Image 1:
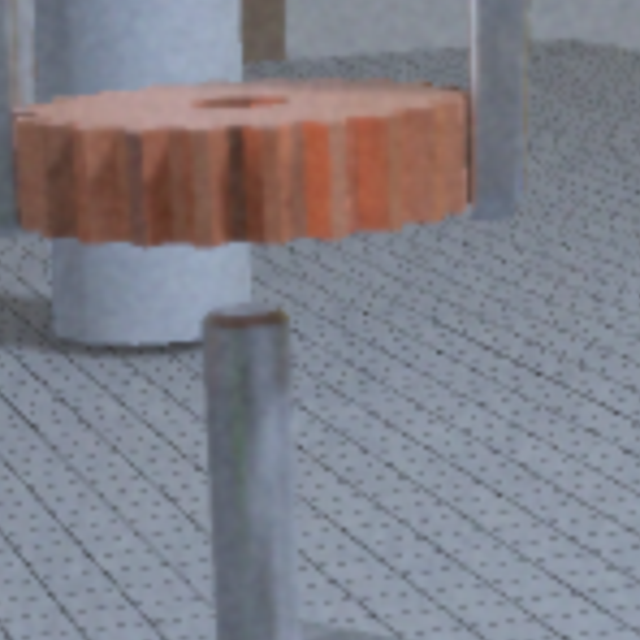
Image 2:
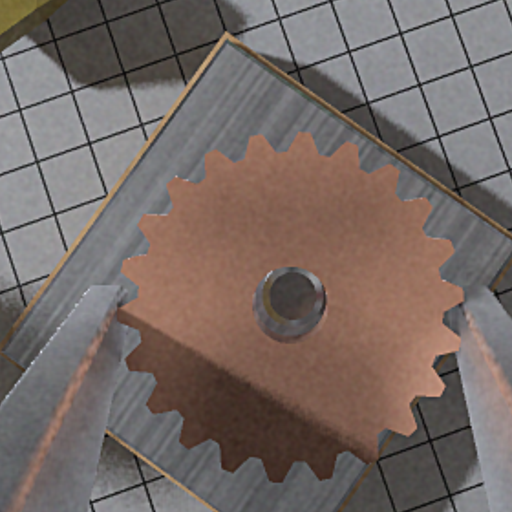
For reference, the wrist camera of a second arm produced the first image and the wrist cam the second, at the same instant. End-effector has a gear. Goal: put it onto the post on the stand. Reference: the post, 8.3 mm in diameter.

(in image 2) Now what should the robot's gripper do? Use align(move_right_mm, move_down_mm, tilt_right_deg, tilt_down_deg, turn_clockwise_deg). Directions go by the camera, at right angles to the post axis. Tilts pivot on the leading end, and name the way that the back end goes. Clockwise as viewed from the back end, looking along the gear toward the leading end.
align(0.3, 0.1, 0, 0, 0)
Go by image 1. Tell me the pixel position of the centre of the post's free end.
[245, 309]
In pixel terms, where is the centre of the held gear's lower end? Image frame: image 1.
[244, 211]
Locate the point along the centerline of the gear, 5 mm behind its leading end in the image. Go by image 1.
[242, 155]
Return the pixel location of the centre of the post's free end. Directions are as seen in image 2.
[292, 295]
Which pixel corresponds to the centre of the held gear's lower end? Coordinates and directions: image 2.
[290, 299]
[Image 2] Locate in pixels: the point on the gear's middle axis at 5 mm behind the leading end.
[290, 302]
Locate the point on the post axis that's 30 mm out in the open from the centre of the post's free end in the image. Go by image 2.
[293, 314]
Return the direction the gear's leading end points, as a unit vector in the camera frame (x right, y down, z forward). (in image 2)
[0.00, 0.10, 0.99]
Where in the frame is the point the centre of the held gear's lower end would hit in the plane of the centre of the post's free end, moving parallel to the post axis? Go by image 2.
[290, 294]
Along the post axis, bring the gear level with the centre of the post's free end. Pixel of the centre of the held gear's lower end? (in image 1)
[248, 309]
